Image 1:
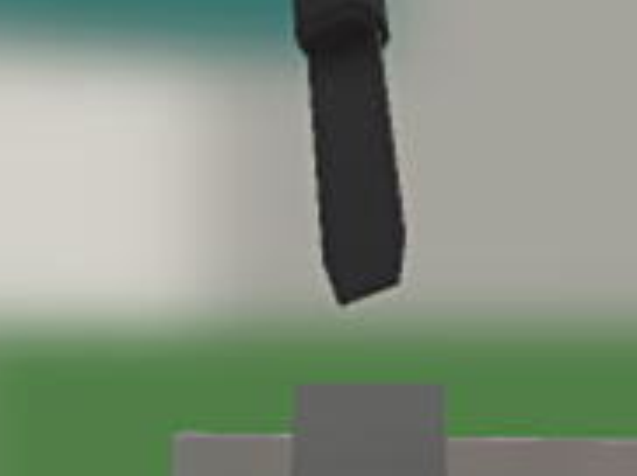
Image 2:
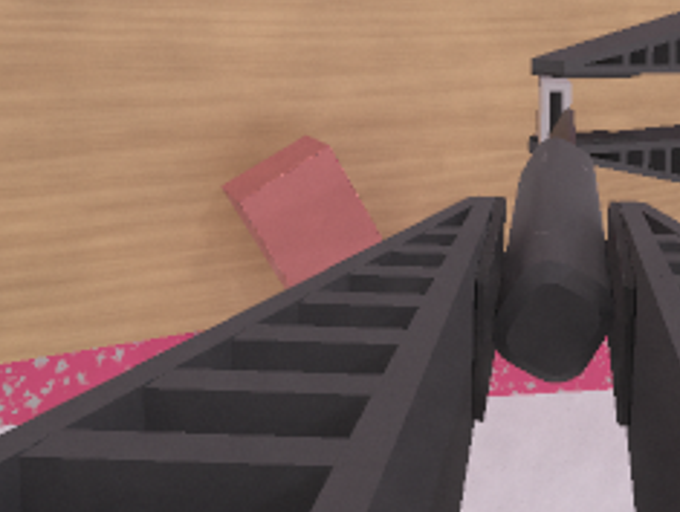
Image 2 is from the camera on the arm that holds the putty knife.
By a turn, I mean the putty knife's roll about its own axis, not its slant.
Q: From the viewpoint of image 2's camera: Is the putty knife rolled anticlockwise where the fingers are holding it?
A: no
